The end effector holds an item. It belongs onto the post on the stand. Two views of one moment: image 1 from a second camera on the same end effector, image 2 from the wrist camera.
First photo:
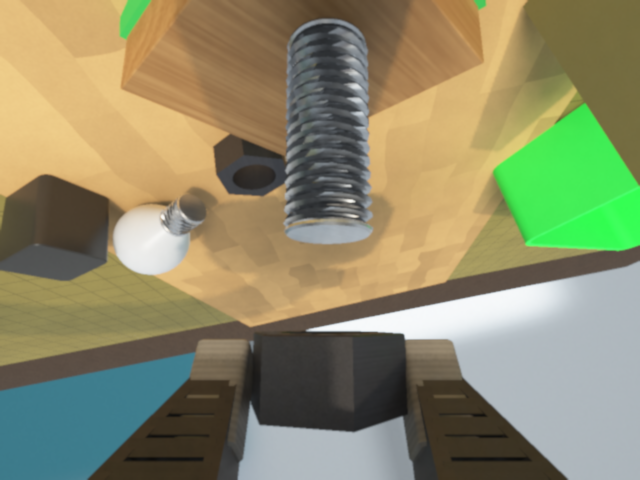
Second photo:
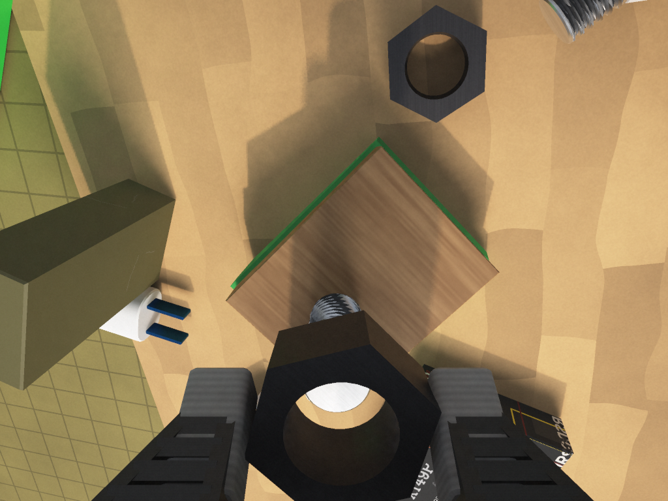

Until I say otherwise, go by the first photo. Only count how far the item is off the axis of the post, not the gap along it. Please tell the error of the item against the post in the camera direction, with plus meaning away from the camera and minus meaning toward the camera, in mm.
+8.8 mm

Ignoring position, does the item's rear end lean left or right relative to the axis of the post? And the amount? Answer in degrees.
0.0°
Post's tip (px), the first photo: (328, 235)
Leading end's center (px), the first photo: (325, 332)
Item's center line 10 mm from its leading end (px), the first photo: (325, 388)
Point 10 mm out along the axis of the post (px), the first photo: (328, 292)
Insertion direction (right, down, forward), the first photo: [0.00, -0.98, 0.22]
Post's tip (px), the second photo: (337, 382)
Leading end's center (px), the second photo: (340, 386)
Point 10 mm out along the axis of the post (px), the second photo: (337, 408)
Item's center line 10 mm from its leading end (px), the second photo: (341, 420)
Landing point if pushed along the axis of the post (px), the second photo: (339, 344)
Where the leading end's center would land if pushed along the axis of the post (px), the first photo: (325, 245)
